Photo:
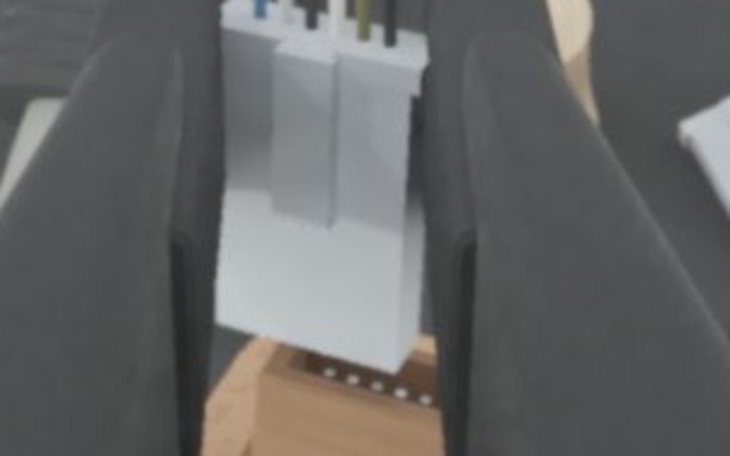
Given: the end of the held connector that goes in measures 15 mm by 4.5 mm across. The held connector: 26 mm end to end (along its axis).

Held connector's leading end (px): (316, 334)
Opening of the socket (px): (390, 374)
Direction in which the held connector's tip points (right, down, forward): [-0.02, 0.88, 0.48]
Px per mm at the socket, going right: 12.8
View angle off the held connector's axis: 54°
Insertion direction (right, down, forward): [-0.07, 0.86, 0.50]
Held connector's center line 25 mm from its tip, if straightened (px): (341, 50)
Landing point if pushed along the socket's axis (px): (313, 364)
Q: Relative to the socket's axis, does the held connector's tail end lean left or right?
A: Left
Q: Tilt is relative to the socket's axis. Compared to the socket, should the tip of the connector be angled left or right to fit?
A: Left.
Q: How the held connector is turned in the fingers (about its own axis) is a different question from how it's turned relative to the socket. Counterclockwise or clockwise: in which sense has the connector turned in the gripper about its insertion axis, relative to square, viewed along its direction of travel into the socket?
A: Clockwise
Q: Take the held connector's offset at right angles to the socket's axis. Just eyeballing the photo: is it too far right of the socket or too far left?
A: It's too far left.
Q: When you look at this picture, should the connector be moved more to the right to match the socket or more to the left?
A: right
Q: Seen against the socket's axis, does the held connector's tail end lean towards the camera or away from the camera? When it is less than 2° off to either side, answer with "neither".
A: neither
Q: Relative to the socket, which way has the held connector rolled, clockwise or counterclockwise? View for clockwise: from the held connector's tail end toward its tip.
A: Clockwise
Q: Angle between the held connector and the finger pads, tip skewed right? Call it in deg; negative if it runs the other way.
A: -1
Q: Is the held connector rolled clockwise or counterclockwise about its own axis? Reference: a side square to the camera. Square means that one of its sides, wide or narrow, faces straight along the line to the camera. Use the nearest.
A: Clockwise
